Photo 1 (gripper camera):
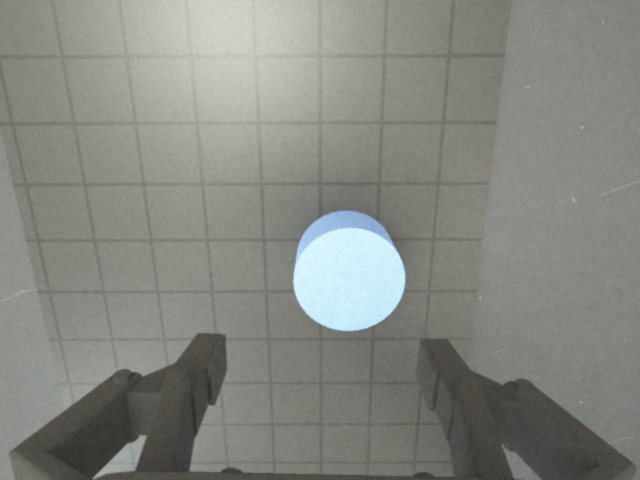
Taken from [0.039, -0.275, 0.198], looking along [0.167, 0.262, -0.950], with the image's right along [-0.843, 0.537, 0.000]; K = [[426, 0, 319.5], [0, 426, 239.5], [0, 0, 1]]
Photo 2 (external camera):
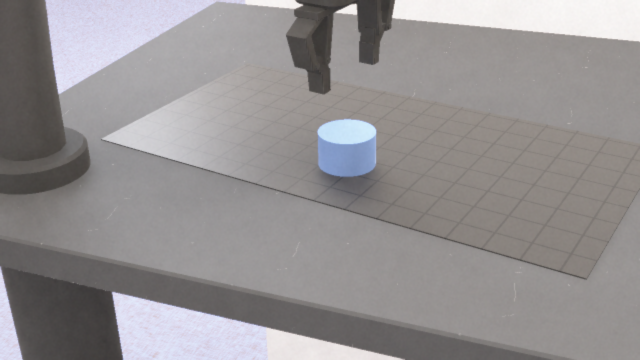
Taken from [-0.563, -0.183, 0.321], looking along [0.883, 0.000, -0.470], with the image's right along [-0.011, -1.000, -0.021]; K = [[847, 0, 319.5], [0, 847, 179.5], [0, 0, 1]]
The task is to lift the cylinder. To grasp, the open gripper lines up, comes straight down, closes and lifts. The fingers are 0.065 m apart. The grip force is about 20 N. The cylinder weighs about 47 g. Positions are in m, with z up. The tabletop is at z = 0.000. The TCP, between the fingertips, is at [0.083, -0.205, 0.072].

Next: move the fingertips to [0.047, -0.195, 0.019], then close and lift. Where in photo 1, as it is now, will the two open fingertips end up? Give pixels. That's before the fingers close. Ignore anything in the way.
[329, 266] and [472, 270]

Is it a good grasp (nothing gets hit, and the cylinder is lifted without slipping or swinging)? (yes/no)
no
